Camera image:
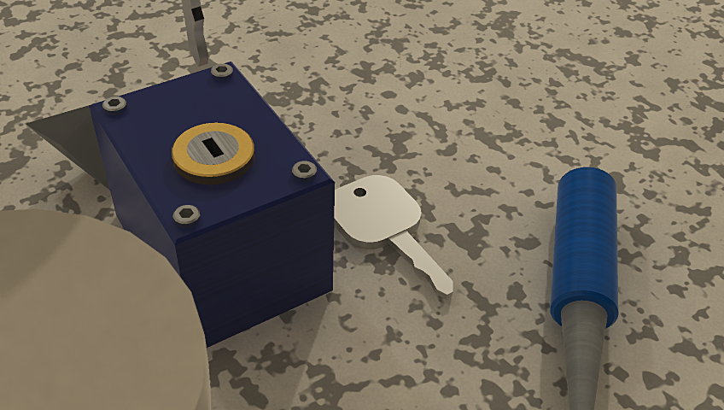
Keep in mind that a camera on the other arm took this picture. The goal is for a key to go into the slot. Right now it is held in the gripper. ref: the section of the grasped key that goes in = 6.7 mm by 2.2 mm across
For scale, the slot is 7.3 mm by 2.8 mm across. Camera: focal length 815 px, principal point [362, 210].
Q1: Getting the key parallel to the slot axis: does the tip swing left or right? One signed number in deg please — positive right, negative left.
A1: -1
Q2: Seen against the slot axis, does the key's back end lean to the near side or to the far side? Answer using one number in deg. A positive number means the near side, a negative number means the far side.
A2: 2
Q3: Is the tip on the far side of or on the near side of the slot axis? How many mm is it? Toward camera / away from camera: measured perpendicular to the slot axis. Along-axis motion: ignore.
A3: 1.0 mm to the far side
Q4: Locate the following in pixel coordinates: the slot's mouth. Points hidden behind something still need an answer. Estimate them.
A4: [212, 147]
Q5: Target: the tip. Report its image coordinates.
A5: [201, 62]
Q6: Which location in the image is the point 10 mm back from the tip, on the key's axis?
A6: [195, 25]
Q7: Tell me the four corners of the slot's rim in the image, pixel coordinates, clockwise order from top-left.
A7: [201, 141], [211, 137], [224, 154], [213, 158]
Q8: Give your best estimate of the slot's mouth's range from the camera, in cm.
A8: 20.6 cm
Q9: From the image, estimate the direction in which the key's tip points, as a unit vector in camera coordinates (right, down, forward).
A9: [-0.02, 0.68, 0.73]
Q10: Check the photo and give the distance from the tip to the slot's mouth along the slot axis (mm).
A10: 24.6
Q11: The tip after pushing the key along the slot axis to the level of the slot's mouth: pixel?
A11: [211, 145]
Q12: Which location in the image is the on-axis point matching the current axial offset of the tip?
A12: [202, 65]
